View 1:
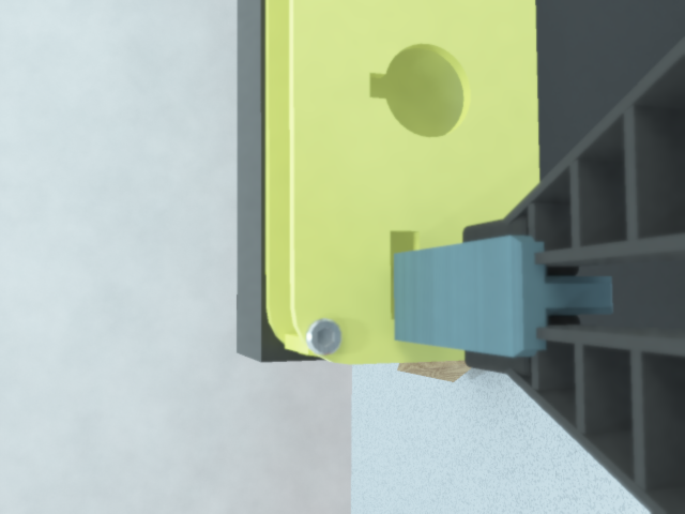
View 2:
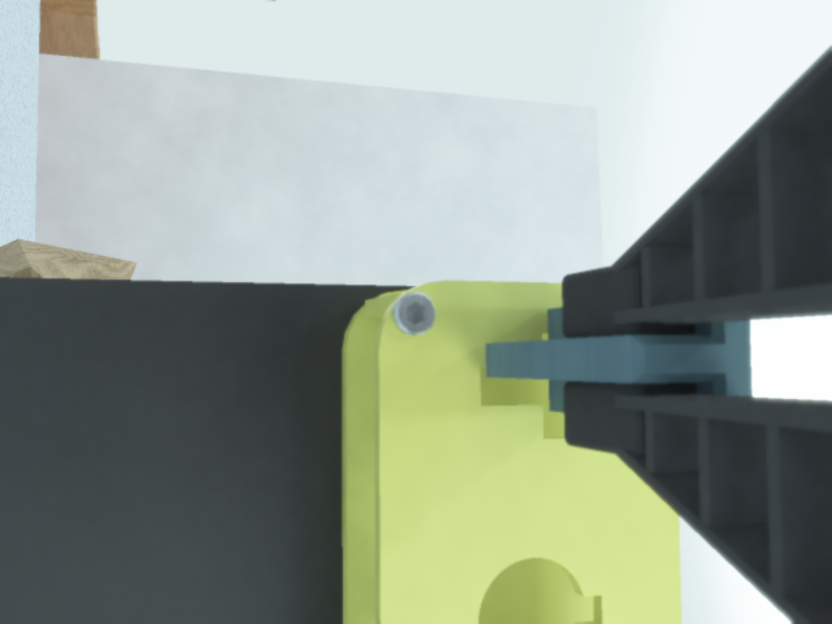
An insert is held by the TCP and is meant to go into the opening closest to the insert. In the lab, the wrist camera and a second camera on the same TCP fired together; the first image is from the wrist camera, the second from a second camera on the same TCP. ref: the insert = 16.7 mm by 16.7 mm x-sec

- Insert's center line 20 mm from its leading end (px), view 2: x=592, y=359
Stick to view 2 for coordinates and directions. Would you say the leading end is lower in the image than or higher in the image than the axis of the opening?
Higher
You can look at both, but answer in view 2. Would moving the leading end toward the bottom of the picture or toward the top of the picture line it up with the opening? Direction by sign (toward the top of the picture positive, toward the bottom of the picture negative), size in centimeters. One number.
-0.43
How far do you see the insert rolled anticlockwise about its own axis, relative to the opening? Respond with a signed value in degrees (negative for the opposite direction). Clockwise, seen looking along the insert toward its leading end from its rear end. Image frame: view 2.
0.0
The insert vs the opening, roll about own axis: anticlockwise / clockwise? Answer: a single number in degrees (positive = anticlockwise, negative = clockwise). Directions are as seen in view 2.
0.0
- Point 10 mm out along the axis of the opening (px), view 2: x=558, y=387
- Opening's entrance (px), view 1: x=431, y=275
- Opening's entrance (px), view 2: x=529, y=386
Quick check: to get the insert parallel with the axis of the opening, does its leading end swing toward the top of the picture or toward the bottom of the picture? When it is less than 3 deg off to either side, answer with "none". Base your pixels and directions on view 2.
none
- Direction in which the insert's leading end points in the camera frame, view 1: [-0.32, 0.06, 0.95]
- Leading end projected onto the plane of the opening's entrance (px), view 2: x=530, y=359
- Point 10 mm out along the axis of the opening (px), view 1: x=454, y=273
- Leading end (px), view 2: x=530, y=359
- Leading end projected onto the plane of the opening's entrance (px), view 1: x=430, y=296
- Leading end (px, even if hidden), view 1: x=431, y=296
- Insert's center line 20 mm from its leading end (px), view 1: x=481, y=296
